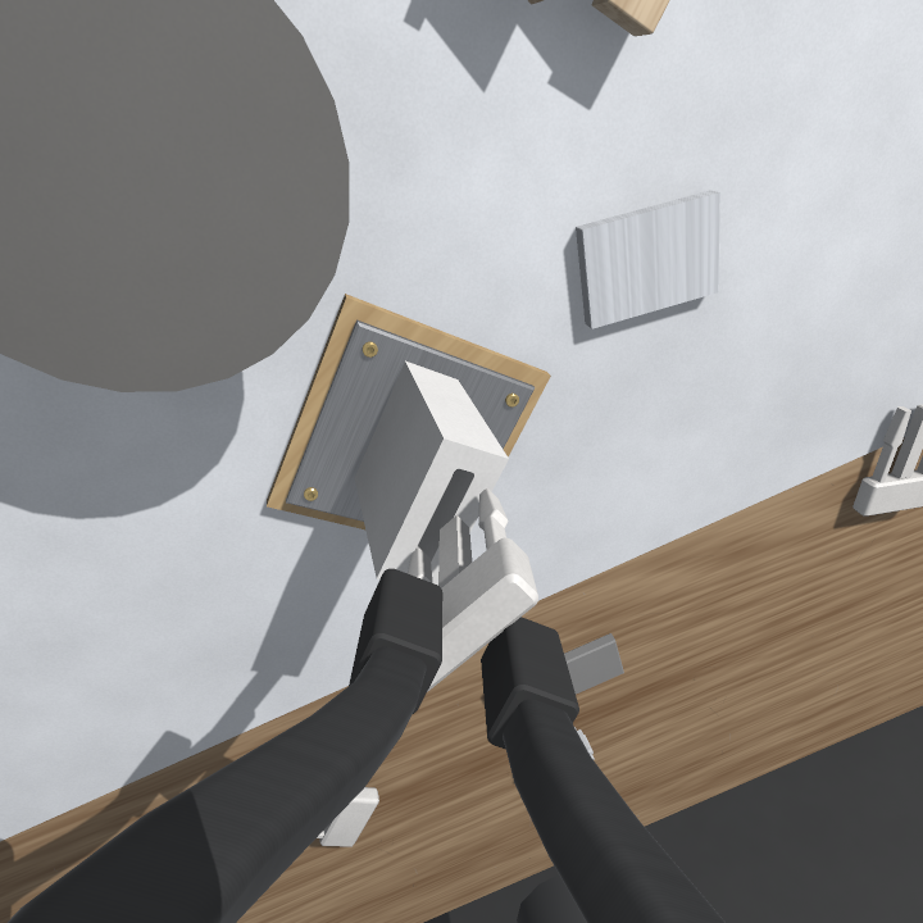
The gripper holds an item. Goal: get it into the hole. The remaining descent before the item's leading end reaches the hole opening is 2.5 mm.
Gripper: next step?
Tilt the item's back end 9° right and 14° away from the camera, pivoting on its tip. Twist it 23° counterclockwise, as seen from its back end. Shift the item 0.2 cm left and 0.1 cm towards the camera. Then slide it straight in.

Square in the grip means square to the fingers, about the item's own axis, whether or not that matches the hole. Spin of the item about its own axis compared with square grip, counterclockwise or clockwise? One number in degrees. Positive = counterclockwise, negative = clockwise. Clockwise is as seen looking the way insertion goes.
-23

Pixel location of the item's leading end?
(454, 527)

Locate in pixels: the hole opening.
(441, 520)

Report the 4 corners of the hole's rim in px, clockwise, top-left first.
(456, 467), (476, 473), (427, 569), (408, 564)

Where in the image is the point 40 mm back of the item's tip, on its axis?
(457, 628)

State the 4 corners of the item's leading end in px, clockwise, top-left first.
(410, 554), (487, 487), (499, 500), (423, 566)

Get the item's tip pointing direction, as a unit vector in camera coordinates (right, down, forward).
[-0.02, -0.33, 0.95]

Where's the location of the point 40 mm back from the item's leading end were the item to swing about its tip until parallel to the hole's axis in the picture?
(509, 658)

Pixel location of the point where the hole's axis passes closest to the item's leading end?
(443, 526)

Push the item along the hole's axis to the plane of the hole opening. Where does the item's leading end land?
(451, 521)
